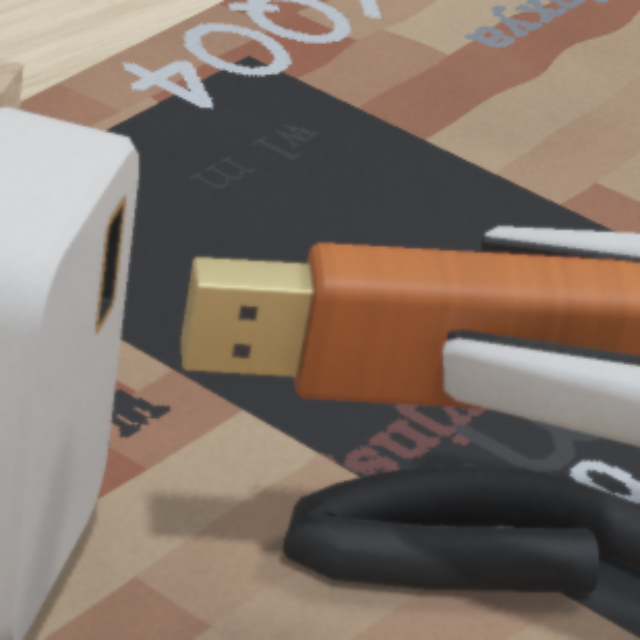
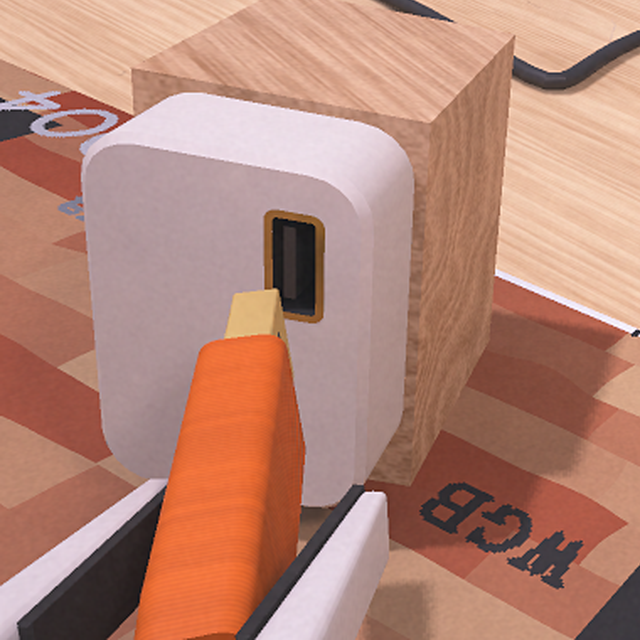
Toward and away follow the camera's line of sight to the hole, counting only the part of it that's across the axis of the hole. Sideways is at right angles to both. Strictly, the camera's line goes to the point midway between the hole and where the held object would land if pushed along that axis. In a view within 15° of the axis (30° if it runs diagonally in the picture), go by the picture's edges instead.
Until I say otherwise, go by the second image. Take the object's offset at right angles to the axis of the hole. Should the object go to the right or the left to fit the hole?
It should go to the left.
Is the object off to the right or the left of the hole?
It's off to the right.
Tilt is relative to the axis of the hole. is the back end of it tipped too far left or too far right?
right
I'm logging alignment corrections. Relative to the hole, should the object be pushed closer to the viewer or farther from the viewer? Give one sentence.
It should be pushed closer to the viewer.
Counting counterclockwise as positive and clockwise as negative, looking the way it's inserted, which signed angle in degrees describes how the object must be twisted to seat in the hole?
-8°
